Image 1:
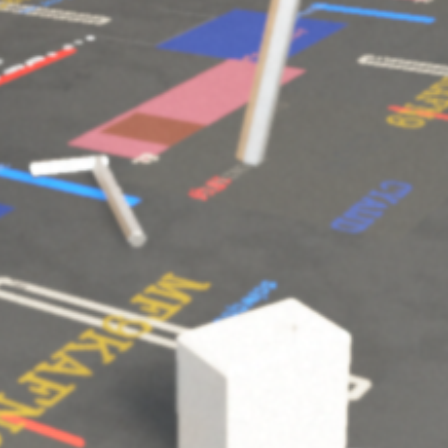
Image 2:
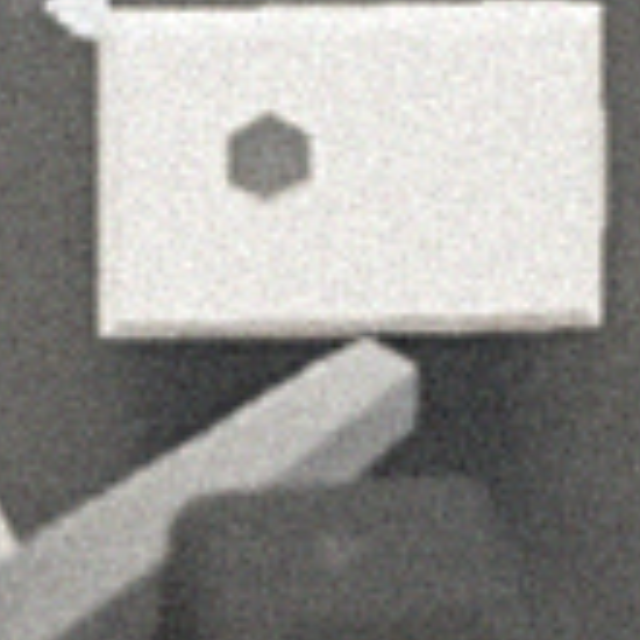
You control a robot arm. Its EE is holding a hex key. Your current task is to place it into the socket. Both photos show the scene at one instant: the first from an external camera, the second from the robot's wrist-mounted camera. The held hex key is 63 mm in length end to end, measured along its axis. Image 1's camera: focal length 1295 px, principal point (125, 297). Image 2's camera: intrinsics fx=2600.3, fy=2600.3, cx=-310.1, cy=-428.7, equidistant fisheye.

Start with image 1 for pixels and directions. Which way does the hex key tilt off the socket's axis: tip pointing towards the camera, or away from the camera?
Towards
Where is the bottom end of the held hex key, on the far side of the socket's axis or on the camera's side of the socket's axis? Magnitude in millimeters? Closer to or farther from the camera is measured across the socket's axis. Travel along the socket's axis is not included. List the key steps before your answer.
Tip at (248, 161), socket at (285, 327)
Gap along the axis ≈ 32.9 mm
Pushed straight in, it lands at (247, 316)
Its miss has a component of 10.7 px away from the camera
Scale that way ≈ 2.38 px/mm
Offset = 10.7 / 2.38 = 4.5 mm
Final answer: Far side, 4.5 mm
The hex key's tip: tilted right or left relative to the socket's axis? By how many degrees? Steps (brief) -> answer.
Tip at (248, 161)
20 mm back along its center line: (272, 56)
If it were straight, that would be at (249, 57)
The difference has a component of 23.0 px right
At about 5.53 px/mm, that's 23.0 / 5.53 = 4.2 mm
Its rear end leans asin(4.2 / 20) = 12° that way, so its tip points left
Final answer: Left, 12°
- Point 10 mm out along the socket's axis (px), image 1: (286, 281)
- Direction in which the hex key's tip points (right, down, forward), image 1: [-0.19, 0.92, 0.35]
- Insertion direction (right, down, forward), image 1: [0.03, 0.89, 0.45]
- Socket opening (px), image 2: (268, 160)
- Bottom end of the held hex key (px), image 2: (366, 394)
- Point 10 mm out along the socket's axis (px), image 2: (273, 173)
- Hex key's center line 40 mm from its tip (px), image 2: (109, 580)
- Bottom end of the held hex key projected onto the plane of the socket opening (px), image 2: (330, 302)
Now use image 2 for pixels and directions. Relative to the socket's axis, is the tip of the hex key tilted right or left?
Right
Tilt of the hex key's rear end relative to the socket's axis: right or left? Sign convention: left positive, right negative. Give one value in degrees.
14
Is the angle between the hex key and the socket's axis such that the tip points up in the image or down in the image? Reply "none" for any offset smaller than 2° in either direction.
none
